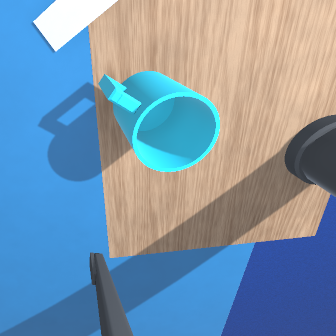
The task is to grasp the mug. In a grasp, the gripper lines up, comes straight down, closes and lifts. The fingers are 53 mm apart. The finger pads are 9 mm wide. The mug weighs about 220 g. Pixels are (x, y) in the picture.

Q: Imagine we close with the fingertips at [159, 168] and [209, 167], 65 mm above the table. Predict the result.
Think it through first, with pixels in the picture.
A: Way in: clear.
Between the pads: nothing. They close 11 mm to the side of it.
Answer: The fingers miss it, and close on air.
